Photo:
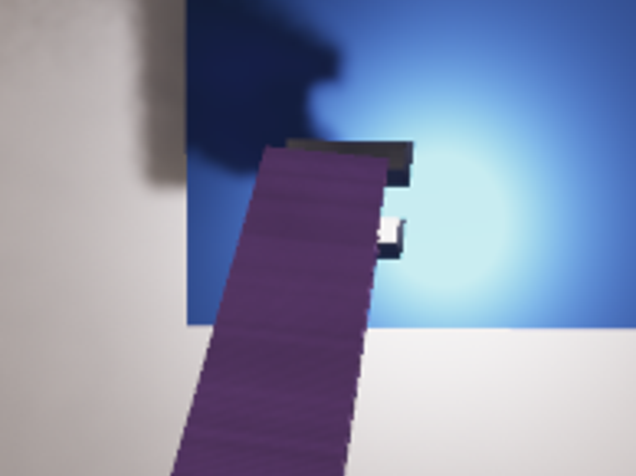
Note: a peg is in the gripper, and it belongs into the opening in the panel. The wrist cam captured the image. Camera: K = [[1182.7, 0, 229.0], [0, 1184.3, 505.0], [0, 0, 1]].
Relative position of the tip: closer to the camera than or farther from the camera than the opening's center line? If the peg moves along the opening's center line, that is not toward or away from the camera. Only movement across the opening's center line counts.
Closer
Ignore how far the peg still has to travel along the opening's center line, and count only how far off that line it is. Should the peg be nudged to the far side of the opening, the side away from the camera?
Yes
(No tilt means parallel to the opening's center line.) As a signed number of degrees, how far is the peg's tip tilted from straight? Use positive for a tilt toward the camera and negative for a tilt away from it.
+8°
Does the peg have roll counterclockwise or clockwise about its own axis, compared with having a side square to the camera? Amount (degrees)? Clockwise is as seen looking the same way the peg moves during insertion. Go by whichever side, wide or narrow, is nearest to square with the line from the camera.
7° counterclockwise
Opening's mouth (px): [346, 201]
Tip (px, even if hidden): [323, 203]
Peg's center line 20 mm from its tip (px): [303, 298]
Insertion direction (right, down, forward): [-0.02, -0.59, 0.81]
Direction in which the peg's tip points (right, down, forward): [0.17, -0.72, 0.67]
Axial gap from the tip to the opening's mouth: 14.2 mm
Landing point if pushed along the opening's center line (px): [315, 163]
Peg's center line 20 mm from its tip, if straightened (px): [337, 270]
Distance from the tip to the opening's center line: 7.2 mm
